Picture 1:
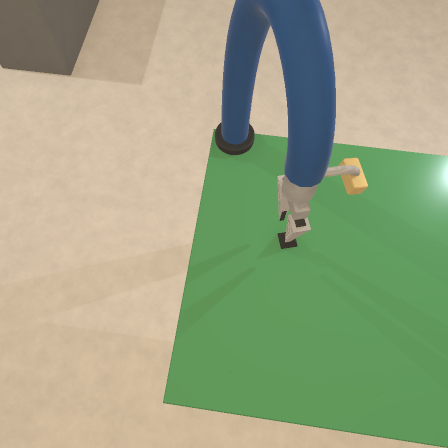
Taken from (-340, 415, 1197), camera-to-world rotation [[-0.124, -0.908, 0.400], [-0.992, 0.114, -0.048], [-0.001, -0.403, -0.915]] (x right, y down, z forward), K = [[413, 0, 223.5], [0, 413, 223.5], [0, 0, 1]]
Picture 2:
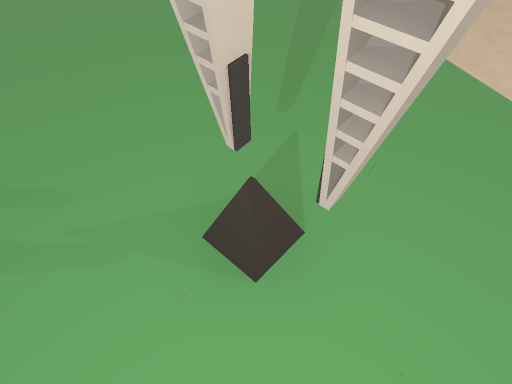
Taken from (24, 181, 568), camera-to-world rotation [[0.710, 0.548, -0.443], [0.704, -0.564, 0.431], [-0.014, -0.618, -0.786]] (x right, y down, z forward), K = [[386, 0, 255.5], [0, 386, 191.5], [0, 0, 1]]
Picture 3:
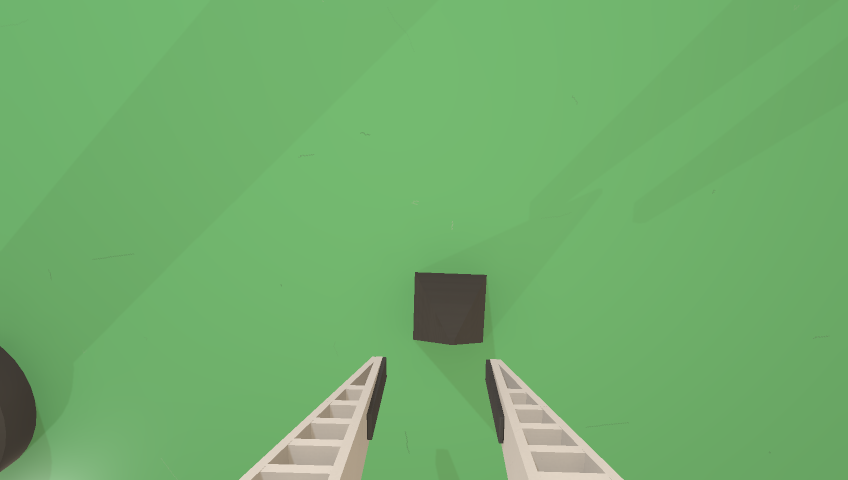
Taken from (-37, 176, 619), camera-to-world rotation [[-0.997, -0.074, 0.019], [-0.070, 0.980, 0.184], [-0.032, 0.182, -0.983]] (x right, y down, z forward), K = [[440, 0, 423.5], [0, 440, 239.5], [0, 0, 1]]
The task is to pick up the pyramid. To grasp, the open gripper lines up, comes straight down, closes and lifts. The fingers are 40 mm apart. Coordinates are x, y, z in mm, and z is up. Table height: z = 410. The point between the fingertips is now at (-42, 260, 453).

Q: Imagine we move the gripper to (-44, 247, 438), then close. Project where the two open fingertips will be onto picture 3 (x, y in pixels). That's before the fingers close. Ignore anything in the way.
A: (397, 324) and (490, 325)

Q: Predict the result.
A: It's held firmly, and lifts cleanly.

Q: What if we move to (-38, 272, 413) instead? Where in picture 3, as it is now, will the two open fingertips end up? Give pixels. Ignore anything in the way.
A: (387, 353) and (467, 355)

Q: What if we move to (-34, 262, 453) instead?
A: (367, 370) and (465, 372)

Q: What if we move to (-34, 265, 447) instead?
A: (369, 370) and (464, 372)

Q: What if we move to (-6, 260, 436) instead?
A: (311, 343) and (401, 345)
